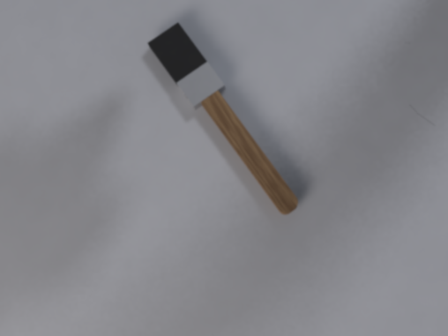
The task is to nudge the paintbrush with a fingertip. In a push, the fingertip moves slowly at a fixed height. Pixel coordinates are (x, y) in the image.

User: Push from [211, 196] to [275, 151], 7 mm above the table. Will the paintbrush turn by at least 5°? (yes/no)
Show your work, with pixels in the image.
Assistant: In the image, it goes mostly right.
The center of mass is at [217, 108].
The push's line passes below the center of mass.
Pushing right, below the center of mass, turns it counterclockwise.
Answer: yes
